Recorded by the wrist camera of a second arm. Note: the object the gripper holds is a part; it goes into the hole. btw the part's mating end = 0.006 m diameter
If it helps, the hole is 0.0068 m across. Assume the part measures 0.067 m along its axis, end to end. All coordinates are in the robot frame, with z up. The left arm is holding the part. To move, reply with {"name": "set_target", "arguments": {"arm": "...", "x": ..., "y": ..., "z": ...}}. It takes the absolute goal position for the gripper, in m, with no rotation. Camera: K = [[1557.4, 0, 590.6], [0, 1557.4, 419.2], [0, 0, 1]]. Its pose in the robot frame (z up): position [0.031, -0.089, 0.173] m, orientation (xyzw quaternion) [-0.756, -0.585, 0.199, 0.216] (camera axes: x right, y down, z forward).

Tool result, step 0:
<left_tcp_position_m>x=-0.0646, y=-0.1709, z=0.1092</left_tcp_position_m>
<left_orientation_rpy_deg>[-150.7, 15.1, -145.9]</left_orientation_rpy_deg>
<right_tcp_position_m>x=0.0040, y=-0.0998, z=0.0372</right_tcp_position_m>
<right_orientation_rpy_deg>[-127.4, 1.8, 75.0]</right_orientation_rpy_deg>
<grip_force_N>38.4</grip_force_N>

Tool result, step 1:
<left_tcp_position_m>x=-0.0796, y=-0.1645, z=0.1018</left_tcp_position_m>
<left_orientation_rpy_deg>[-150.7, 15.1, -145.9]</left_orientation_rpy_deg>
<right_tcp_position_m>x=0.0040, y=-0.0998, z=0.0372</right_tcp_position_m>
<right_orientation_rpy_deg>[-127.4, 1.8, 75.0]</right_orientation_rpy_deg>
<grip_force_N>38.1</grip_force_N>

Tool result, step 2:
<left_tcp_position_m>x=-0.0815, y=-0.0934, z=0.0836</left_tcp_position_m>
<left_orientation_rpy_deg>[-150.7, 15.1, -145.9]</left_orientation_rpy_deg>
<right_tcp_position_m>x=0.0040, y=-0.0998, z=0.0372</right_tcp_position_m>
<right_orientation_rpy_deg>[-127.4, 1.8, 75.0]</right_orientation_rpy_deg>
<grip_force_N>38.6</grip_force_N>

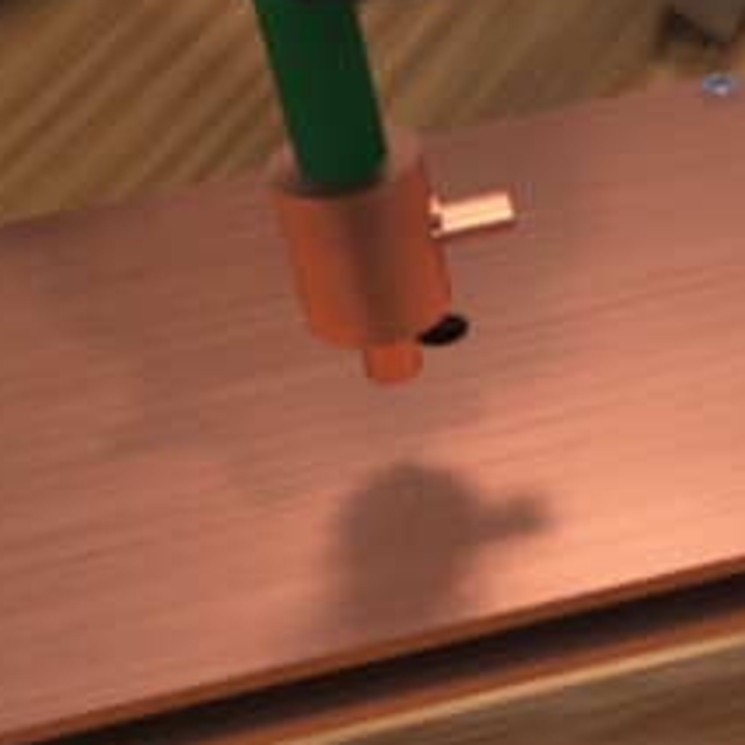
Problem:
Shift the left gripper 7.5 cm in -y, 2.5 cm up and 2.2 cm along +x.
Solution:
{"name": "set_target", "arguments": {"arm": "left", "x": -0.0595, "y": -0.1684, "z": 0.1086}}

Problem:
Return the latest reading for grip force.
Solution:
38.6 N

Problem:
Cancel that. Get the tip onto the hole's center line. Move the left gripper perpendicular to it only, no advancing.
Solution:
{"name": "set_target", "arguments": {"arm": "left", "x": -0.1010, "y": -0.0875, "z": 0.0773}}
